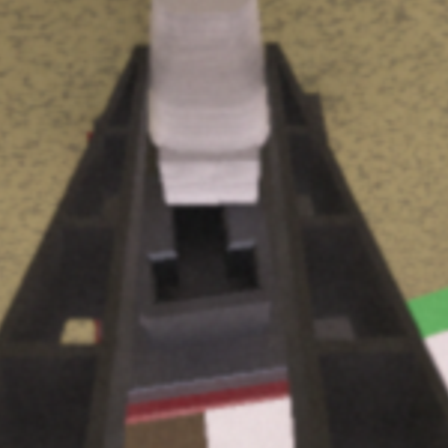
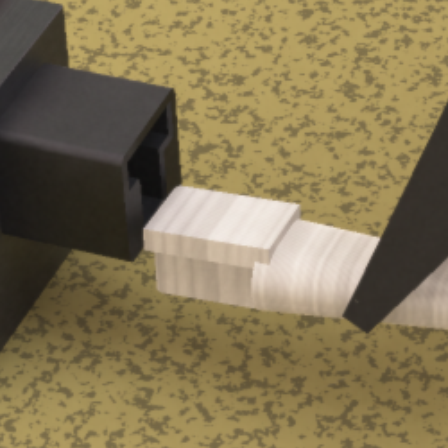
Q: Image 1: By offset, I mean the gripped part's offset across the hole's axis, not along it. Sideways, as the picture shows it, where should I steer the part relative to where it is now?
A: Further left

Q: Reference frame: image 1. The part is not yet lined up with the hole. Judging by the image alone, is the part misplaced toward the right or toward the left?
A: Toward the right

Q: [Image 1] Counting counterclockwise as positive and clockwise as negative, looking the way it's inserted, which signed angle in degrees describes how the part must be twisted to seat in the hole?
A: 7°

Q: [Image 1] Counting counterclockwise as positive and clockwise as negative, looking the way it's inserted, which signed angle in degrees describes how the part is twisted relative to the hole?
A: -7°

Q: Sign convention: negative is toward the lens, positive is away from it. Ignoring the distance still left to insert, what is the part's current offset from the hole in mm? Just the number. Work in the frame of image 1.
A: 14.7

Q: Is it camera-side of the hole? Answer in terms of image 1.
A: No.

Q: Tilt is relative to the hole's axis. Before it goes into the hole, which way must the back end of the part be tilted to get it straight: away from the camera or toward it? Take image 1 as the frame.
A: The back end must be tilted 2° away from the camera.

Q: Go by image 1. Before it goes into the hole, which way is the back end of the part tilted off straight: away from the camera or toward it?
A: The back end is tilted 2° toward the camera.
